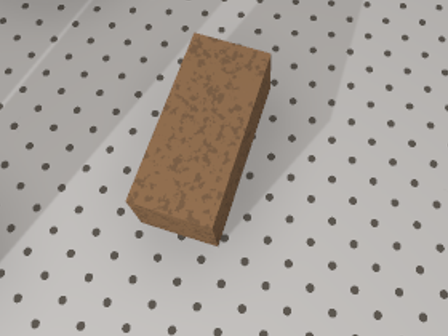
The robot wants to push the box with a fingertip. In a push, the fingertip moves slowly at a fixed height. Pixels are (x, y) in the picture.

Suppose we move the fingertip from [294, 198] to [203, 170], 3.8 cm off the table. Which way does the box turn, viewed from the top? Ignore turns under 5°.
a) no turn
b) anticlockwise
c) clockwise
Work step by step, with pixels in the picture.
In the picture, it goes mostly left.
The center of mass is at [206, 138]. Projected to the push's height, it's at [203, 127].
The push's line passes below the center of mass.
Pushing left, below the center of mass, turns it clockwise.
Answer: c
